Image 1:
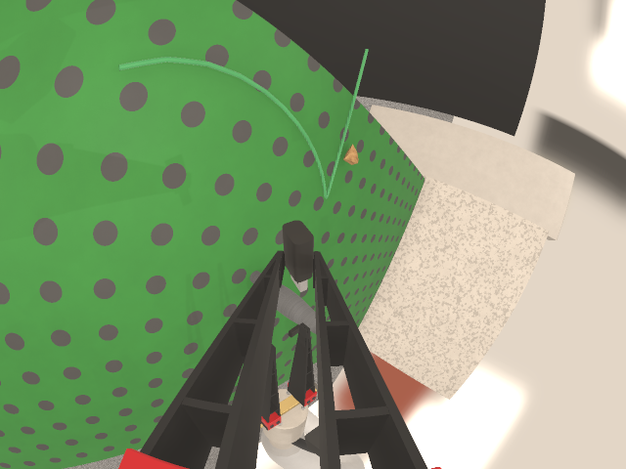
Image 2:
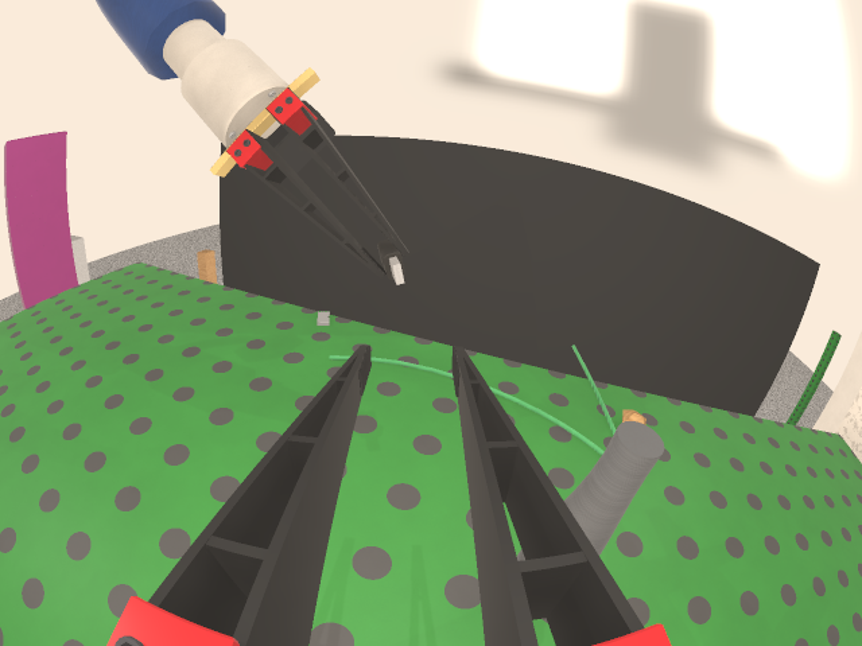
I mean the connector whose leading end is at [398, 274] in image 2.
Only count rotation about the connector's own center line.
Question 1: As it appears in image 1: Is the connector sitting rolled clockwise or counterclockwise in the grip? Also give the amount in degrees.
counterclockwise, 29°
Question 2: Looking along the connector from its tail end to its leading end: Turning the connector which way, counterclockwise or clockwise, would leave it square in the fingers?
clockwise
